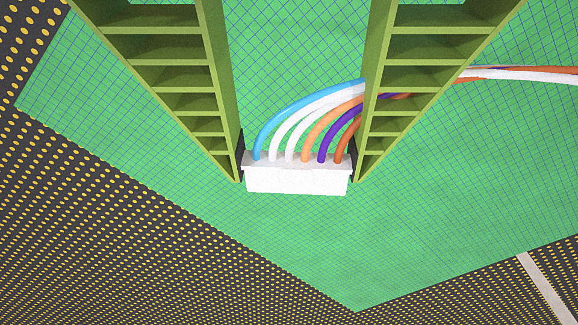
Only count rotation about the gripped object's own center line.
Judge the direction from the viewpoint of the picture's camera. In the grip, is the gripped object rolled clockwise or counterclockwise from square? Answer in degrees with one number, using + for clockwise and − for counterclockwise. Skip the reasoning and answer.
3
